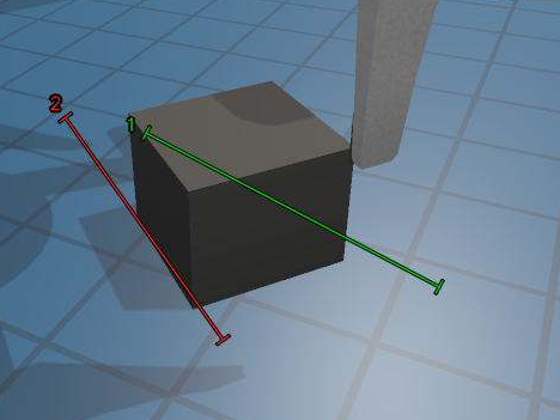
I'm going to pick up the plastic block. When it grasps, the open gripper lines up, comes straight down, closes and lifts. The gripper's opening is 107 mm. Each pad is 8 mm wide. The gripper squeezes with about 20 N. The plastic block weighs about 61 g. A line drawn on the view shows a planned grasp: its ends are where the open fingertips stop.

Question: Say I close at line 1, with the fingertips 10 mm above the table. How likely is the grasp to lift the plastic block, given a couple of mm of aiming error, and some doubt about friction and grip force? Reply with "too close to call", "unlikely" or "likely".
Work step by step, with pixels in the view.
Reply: Open fingertips: (146, 133) and (439, 286)
Way in: clear.
The fingers overlap it by 26 mm from their tips.
Width at the pads: 46 mm
Once gripped, the pads press on it about 10° from head-on.
Weight: about 61 g
Center of mass: (235, 186), 13 mm horizontally from the middle of where it's gripped
The pads can hold that.
Answer: likely
